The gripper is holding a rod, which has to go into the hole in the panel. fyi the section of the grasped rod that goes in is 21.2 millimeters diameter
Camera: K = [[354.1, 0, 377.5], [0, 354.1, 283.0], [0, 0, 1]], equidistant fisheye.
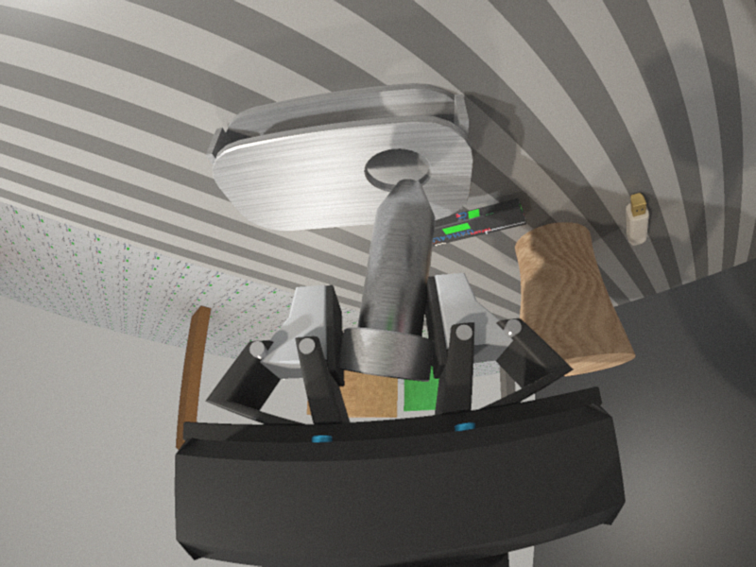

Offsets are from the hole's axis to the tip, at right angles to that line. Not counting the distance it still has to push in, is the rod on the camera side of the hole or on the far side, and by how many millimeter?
On the far side, 2.9 mm.
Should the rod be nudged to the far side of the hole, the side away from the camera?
No
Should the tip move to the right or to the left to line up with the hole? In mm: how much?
4.1 mm left
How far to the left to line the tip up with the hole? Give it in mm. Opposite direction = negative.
4.1
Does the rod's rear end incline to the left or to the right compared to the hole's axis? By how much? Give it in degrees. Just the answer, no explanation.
8° left
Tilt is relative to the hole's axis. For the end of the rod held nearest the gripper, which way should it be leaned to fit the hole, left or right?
right
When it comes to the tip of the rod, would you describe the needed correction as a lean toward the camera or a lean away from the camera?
Away
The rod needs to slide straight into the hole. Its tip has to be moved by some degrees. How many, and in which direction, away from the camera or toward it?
8 degrees, away from the camera.
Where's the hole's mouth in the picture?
(398, 172)
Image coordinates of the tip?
(409, 185)
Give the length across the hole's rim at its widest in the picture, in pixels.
65
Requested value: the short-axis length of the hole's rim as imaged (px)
42
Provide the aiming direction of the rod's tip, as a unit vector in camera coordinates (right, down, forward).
[0.15, -0.96, 0.24]
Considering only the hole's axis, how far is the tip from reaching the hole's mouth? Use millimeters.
4.1 mm
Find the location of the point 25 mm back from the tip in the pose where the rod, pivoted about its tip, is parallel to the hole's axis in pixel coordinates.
(411, 244)
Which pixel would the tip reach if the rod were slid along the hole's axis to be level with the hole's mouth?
(409, 177)
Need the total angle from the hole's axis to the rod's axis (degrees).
11
